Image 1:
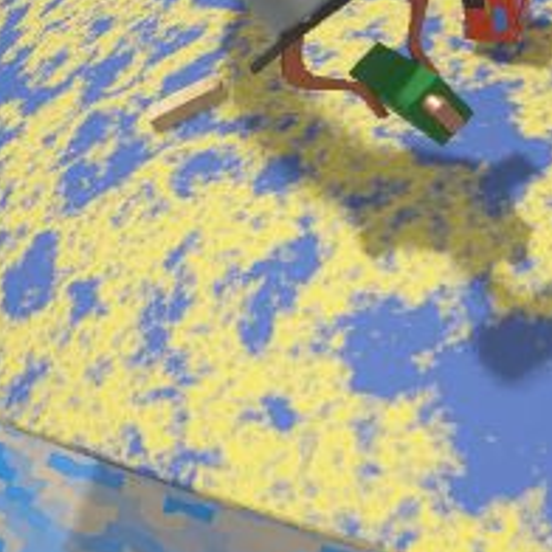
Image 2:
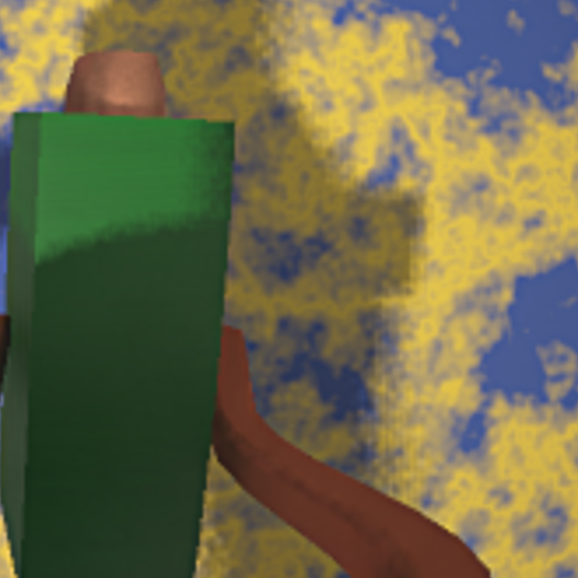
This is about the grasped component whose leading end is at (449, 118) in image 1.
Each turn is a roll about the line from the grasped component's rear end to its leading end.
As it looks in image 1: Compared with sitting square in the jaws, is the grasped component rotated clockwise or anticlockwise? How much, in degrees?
anticlockwise, 12 degrees
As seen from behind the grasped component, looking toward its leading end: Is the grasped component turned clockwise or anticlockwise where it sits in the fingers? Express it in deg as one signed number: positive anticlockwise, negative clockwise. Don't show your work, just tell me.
-12
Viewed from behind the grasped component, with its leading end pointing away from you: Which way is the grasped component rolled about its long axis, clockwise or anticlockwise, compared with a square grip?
clockwise
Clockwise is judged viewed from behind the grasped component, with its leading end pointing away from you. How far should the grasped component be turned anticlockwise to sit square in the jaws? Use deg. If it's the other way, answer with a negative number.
12
